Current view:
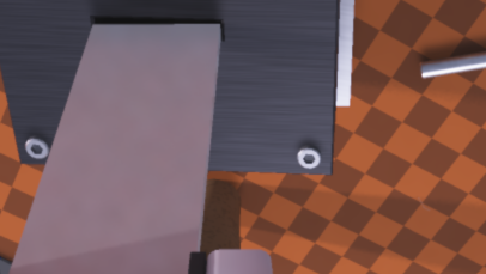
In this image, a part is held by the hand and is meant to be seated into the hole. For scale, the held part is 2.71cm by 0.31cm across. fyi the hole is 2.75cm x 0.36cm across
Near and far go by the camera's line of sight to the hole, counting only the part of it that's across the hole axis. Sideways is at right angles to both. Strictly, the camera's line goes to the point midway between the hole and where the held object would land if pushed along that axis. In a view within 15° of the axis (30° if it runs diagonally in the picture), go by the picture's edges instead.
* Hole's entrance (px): (157, 28)
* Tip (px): (157, 30)
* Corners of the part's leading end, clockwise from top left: (93, 24), (220, 23), (221, 37), (95, 37)
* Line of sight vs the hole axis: 26°
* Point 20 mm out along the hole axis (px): (139, 70)
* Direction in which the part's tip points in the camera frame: [-0.02, -0.65, 0.76]
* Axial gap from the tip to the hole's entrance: 1 mm
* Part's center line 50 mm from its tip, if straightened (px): (106, 152)
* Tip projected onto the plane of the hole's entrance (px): (158, 28)
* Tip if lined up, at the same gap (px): (156, 30)

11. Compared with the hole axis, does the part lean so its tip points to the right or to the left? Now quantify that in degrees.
Left, 5°

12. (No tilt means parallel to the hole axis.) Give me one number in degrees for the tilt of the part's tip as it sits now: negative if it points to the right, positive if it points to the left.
+5°

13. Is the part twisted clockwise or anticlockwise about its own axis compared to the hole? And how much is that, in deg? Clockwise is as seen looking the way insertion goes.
0°
